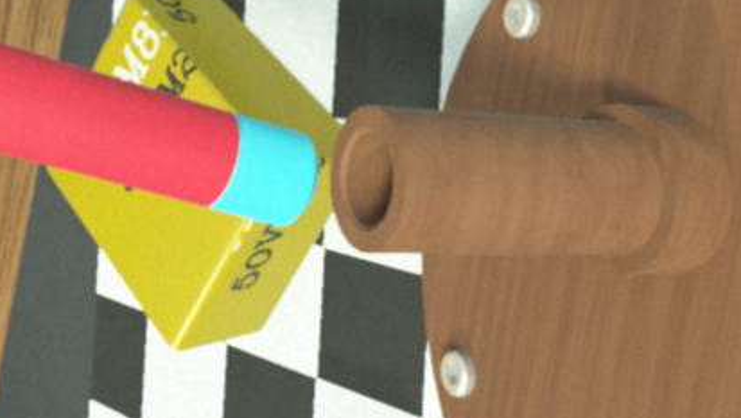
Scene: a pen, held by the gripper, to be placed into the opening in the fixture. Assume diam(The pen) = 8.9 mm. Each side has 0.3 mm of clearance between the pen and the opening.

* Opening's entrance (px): (365, 178)
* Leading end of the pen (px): (298, 181)
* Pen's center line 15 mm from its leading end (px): (157, 142)
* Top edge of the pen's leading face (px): (305, 146)
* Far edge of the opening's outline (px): (342, 177)
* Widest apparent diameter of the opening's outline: 95 px
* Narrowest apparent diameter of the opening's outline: 48 px
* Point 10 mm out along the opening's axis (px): (277, 175)
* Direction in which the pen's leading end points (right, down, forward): [0.86, 0.32, 0.39]
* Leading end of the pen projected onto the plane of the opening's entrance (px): (385, 184)
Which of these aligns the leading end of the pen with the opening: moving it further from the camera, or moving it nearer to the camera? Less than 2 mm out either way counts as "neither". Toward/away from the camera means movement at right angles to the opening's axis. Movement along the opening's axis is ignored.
Further
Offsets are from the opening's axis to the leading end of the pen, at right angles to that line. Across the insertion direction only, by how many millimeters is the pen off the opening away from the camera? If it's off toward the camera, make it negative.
-4 mm
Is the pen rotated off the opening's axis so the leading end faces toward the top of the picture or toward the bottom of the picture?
Down
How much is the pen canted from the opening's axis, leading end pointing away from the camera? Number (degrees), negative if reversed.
2
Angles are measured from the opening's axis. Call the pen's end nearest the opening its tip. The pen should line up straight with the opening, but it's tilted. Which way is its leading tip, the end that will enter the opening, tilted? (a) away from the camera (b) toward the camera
a
